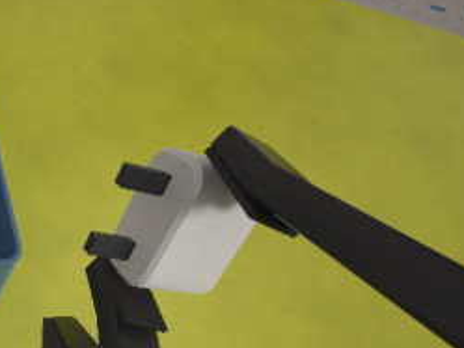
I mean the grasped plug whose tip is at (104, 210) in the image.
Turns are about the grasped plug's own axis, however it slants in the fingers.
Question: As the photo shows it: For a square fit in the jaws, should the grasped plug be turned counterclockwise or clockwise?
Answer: clockwise
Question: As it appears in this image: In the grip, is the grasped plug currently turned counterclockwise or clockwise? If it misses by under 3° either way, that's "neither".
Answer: counterclockwise
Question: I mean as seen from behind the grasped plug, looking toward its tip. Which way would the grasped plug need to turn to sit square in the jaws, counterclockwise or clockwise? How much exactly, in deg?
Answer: counterclockwise, 17°
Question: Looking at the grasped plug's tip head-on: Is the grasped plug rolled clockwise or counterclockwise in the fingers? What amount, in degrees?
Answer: counterclockwise, 17°
